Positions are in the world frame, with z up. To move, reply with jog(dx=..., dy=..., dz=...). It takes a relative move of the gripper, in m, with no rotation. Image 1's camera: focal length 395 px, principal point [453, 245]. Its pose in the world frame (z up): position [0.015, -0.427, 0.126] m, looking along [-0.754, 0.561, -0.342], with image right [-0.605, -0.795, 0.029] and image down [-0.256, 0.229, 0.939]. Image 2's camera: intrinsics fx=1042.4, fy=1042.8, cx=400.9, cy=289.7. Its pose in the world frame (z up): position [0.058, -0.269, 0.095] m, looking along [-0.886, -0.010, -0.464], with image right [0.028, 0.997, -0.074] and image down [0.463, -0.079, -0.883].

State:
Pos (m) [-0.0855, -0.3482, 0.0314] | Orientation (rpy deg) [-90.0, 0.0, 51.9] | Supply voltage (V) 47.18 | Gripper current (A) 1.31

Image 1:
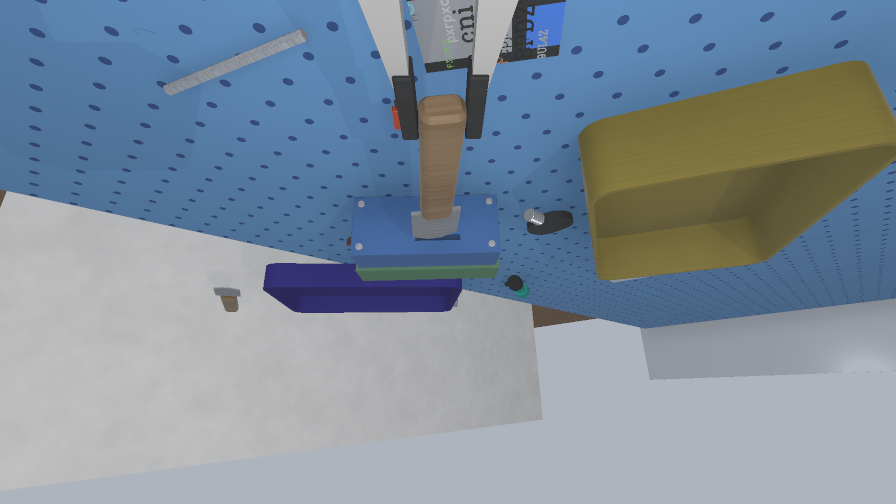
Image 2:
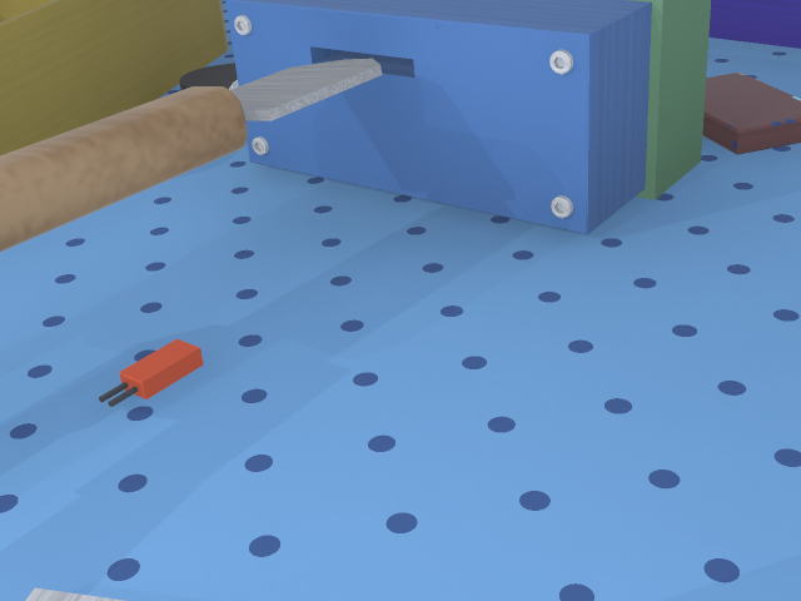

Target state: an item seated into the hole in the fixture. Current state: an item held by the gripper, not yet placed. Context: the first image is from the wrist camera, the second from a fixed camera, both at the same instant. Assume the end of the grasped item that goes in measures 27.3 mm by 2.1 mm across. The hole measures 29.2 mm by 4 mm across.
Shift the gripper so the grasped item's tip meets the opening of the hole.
jog(dx=-0.0037, dy=0.0003, dz=-0.0011)
